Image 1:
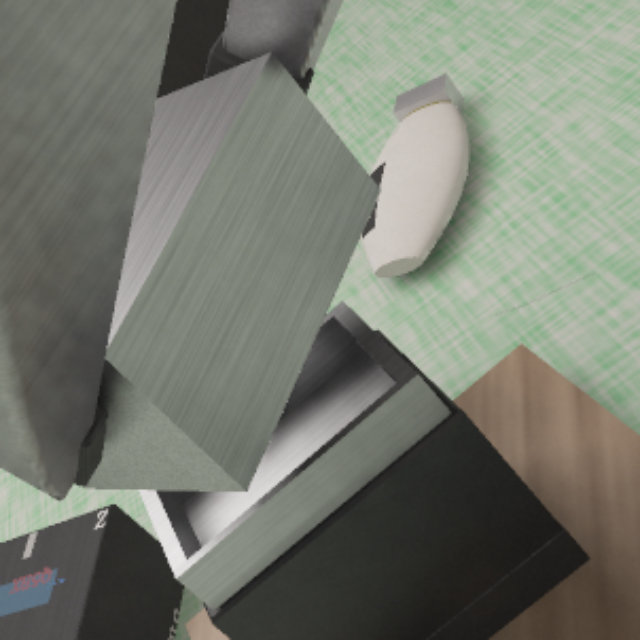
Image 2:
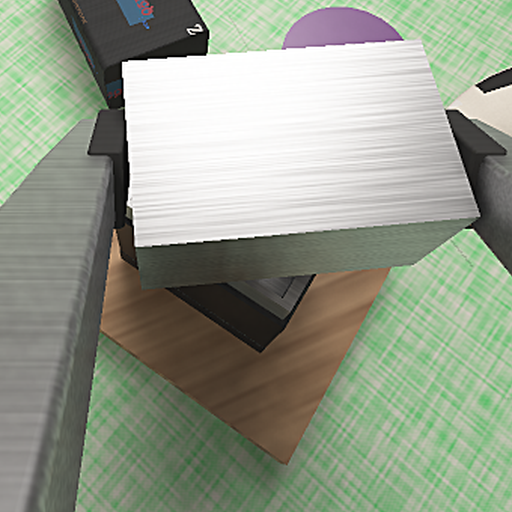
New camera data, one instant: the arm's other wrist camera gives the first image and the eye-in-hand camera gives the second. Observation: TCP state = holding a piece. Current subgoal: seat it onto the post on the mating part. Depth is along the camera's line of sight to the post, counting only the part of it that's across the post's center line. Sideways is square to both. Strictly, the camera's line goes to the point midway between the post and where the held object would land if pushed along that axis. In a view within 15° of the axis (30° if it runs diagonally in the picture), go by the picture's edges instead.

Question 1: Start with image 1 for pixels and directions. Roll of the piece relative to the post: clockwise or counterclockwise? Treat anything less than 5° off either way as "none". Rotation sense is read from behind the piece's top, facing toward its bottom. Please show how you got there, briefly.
Across its bottom, its midline runs from (160, 491) to (296, 212)
Matched to the post, that would run from (103, 456) to (370, 221)
So it's rolled about 40° counterclockwise
Answer: counterclockwise
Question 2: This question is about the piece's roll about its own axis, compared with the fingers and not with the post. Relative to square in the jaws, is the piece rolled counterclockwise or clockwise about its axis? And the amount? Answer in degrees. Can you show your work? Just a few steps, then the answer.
Across its bottom, its midline runs from (160, 491) to (296, 212)
Square in the fingers, that would run from (149, 490) to (307, 210)
So it's rolled about 5° counterclockwise
Answer: 5° counterclockwise
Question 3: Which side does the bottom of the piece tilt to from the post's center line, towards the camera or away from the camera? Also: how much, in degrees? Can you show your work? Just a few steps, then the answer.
Bottom at (233, 341)
20 mm back along its center line: (152, 257)
If it were straight, that would be at (152, 257)
The difference has a component of 0.0 px towards the camera
At about 2.9 px/mm, that's 0.0 / 2.9 = 0.0 mm
Its top leans asin(0.0 / 20) = 0° that way
Answer: 0°
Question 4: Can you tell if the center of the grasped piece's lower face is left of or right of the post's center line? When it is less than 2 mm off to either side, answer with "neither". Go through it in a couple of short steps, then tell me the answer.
Bottom at (233, 341), post at (263, 432)
Gap along the axis ≈ 17.4 mm
Pushed straight on, it lands at (297, 407)
Its miss has a component of 41.3 px right
Scale that way ≈ 6.14 px/mm
Offset = 41.3 / 6.14 = 6.7 mm
Answer: right
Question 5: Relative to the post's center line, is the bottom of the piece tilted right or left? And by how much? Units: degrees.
0°
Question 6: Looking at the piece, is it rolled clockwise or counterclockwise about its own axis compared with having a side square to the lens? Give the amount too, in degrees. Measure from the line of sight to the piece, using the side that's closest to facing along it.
36° counterclockwise
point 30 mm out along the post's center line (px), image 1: (148, 317)
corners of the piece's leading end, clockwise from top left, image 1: (222, 231), (382, 191), (248, 493), (86, 489)
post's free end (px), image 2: (231, 206)
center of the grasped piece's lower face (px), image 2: (264, 197)
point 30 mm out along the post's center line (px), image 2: (246, 152)
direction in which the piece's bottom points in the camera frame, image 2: [0.00, 0.44, 0.90]
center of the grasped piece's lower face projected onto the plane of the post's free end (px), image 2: (253, 224)
